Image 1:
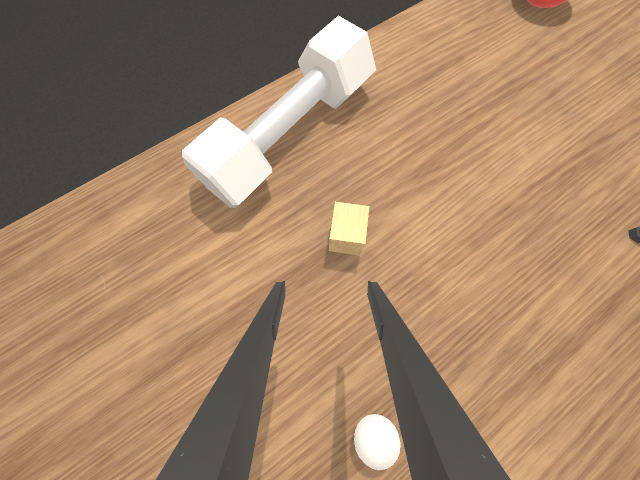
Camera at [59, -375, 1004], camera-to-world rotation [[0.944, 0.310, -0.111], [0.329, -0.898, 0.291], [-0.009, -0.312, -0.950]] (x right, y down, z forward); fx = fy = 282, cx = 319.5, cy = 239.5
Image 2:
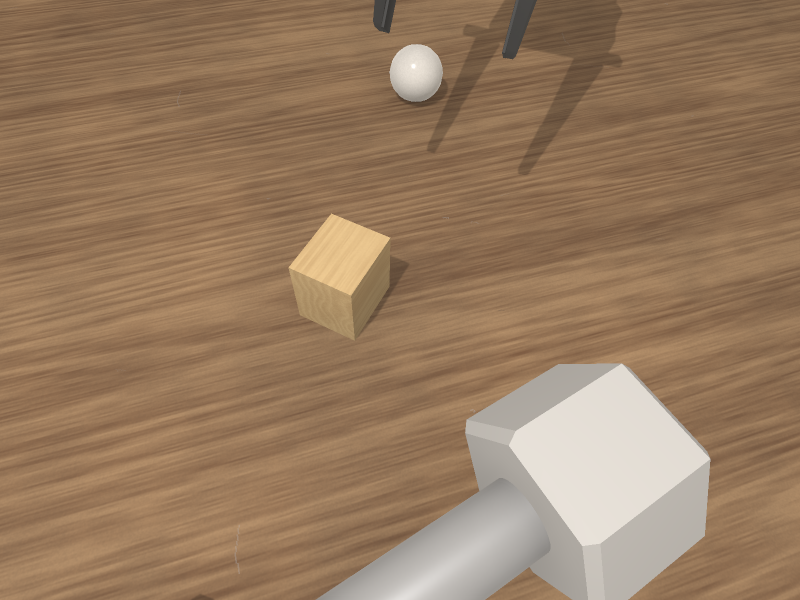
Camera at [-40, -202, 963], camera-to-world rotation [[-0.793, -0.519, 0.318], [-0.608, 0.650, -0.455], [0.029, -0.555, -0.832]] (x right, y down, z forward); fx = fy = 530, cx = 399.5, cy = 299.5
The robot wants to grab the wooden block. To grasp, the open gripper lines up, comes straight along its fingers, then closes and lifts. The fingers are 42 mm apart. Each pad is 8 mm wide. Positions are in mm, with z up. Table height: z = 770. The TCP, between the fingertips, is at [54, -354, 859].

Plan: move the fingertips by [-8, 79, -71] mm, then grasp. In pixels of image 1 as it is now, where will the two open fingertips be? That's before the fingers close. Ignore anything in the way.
[321, 207] and [371, 207]

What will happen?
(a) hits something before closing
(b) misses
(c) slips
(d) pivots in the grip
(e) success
e
